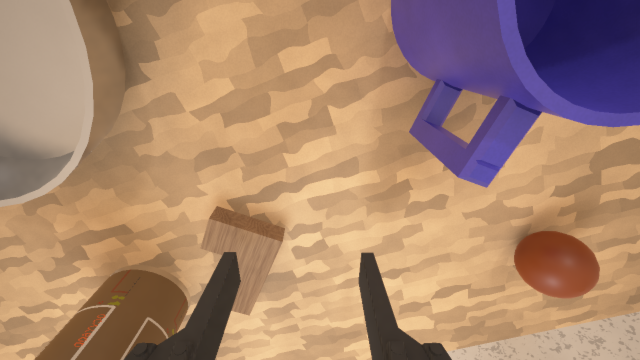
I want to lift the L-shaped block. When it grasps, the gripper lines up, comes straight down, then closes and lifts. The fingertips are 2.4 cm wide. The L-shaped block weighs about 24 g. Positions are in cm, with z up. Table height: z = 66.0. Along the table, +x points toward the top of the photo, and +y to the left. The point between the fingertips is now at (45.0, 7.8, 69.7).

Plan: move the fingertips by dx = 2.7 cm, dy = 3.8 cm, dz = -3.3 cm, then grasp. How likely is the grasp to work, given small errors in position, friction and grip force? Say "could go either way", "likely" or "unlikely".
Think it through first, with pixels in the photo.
Open fingertips: (189, 199) and (298, 200)
Their height above the table: 0.4 cm
Way in: clear.
The fingers overlap it by 1.2 cm from their tips.
They meet a corner or a slope.
That's too steep for friction to hold.
Answer: unlikely

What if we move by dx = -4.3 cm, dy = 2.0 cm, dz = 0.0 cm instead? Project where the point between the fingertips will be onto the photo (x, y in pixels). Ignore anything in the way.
(270, 316)

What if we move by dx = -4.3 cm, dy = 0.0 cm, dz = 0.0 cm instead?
(301, 316)

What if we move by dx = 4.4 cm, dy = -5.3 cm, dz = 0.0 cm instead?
(398, 204)

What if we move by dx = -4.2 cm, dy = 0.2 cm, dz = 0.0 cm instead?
(299, 315)
